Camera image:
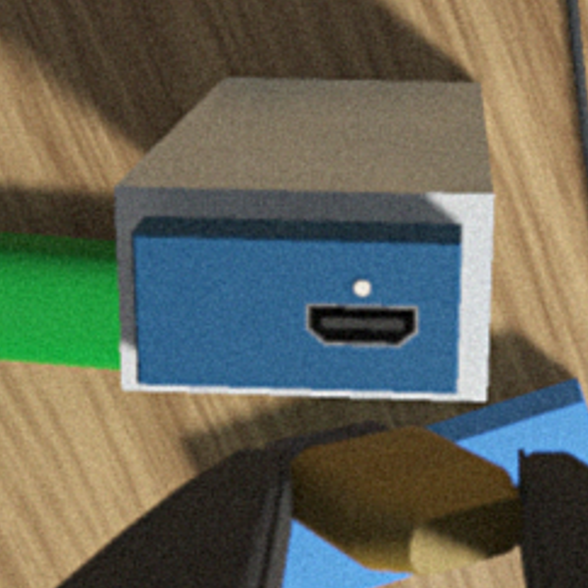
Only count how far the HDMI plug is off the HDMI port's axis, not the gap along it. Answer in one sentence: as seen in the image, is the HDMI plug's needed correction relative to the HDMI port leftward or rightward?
Its needed correction is rightward.
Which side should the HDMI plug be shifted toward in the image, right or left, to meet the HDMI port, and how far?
Right, 2 mm
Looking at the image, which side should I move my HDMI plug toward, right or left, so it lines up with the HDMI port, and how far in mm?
Right, 2 mm
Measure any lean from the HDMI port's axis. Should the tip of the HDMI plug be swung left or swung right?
It should be swung right.
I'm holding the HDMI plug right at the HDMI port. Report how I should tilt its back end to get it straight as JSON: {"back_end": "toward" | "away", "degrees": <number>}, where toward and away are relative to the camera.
{"back_end": "away", "degrees": 10}
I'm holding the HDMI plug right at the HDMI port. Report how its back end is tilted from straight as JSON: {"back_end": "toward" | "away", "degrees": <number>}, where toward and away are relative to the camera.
{"back_end": "toward", "degrees": 10}
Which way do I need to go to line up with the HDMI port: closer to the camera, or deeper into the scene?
Closer to the camera.
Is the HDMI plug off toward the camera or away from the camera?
away from the camera
